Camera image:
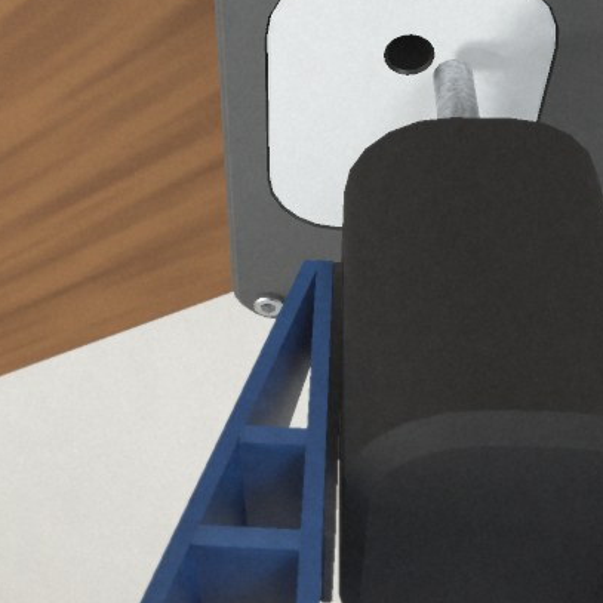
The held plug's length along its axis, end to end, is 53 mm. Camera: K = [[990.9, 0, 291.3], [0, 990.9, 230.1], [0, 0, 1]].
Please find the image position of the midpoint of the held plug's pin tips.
(443, 139)
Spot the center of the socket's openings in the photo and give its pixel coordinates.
(401, 118)
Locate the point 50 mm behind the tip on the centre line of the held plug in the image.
(489, 536)
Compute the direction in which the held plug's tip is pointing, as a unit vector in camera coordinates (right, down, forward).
[0.03, -0.71, 0.70]
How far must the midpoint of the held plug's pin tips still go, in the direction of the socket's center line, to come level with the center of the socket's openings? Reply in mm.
3.5 mm
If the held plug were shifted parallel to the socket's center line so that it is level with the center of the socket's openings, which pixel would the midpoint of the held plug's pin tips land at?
(442, 118)
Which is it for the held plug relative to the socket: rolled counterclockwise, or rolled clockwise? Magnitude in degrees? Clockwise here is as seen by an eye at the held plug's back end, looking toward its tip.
counterclockwise, 1°
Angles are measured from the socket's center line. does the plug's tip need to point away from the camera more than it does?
no
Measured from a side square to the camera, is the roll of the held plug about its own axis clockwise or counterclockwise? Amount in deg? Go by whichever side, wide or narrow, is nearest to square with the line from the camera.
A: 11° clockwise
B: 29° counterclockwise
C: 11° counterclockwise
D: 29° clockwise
A
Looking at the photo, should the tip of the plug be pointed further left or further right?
It should be pointed further right.
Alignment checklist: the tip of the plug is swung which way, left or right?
left
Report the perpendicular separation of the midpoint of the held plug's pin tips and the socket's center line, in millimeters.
4.8 mm
